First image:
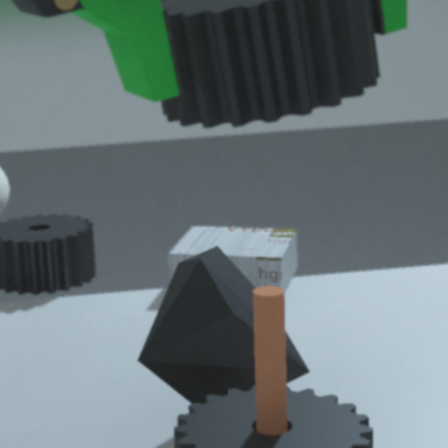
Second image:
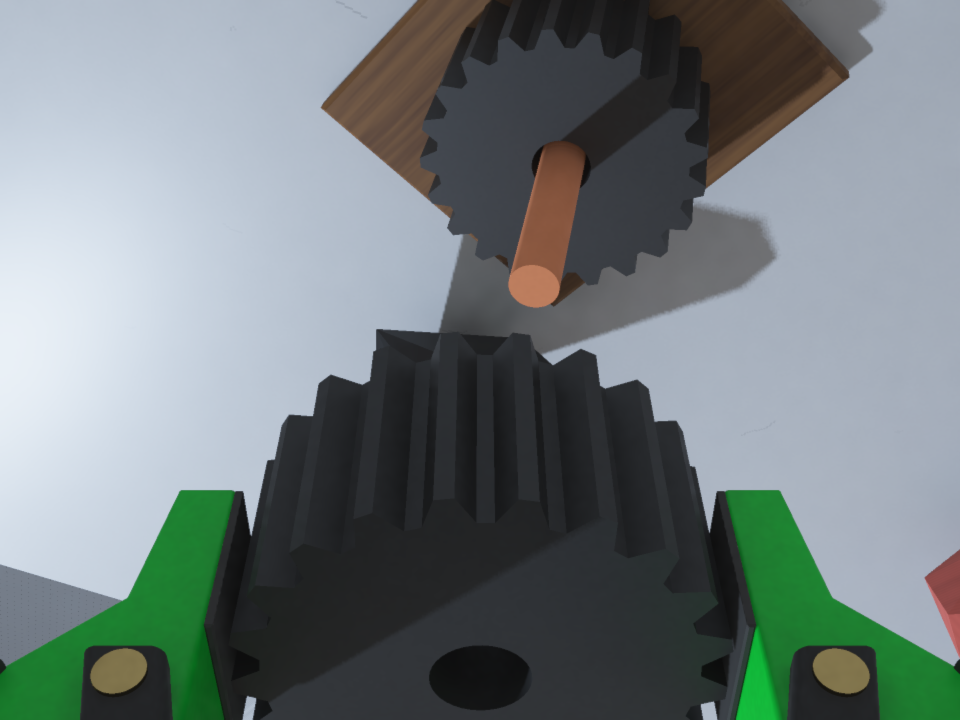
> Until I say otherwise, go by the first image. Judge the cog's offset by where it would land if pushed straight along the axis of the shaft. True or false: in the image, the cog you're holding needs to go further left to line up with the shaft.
True
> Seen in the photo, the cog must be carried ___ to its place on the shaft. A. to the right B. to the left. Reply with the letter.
B
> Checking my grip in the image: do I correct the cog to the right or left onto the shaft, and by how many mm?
Left, 1.3 mm
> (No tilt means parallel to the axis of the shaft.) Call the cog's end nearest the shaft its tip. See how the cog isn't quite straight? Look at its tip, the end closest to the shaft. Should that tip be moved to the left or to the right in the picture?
Left
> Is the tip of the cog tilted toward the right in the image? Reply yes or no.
yes
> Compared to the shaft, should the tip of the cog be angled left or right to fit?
Left.
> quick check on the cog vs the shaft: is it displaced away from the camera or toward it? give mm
toward the camera, 2.8 mm
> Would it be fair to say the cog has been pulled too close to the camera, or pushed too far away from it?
pulled
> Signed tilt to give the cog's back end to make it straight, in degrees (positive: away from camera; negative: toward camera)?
+6°
